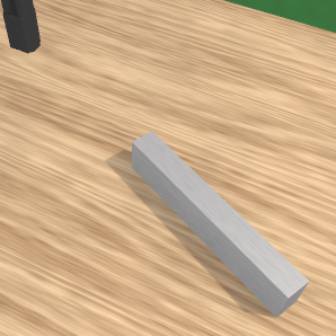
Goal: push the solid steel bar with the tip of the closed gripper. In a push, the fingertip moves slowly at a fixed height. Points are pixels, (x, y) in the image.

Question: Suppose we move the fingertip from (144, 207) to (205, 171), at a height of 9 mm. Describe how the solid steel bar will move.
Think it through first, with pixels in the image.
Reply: In the image, it goes mostly right.
The center of mass is at (209, 216). Projected to the push's height, it's at (208, 220).
The push's line passes above the center of mass.
Pushing right, above the center of mass, turns it clockwise.
Answer: It slides, and turns clockwise by about 30° (seen from above).
